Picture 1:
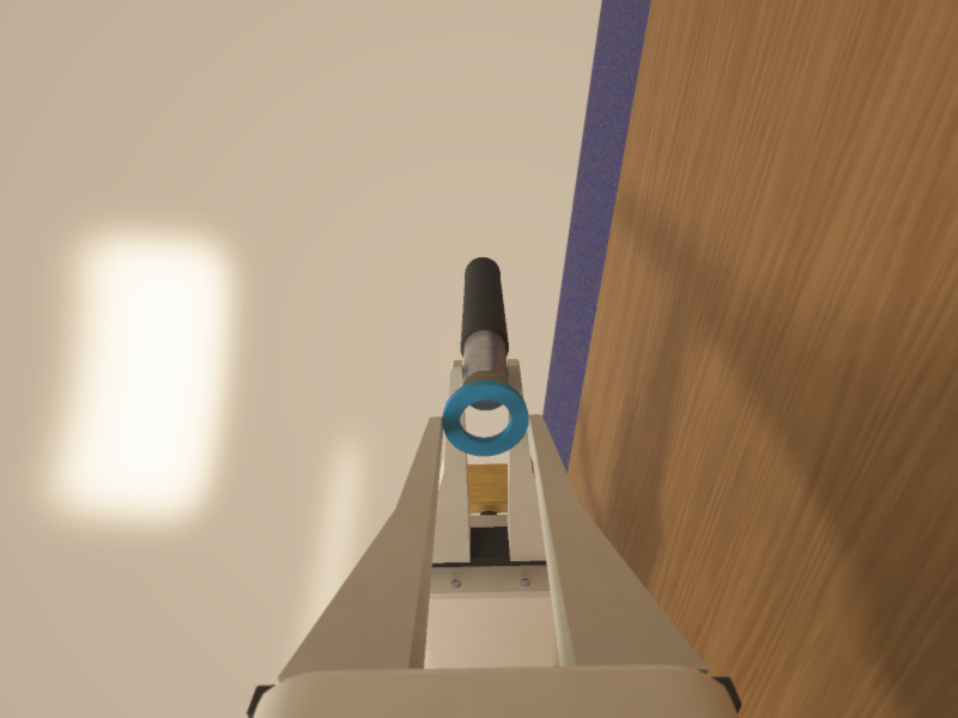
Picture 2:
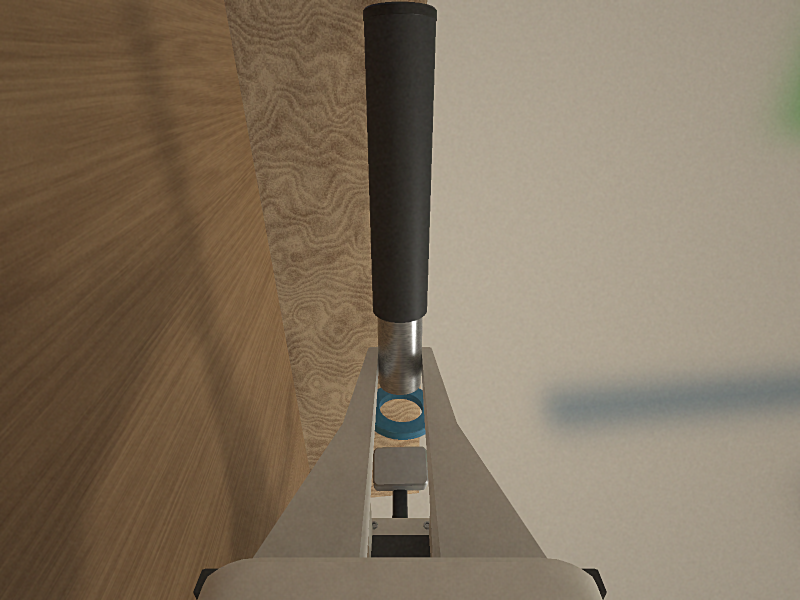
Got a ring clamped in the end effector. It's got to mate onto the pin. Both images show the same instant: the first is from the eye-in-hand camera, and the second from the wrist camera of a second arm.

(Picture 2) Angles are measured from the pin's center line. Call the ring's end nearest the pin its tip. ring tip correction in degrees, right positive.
-3

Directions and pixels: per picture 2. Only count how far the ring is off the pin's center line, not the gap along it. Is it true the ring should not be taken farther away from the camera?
No

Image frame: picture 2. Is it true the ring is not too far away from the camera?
Yes
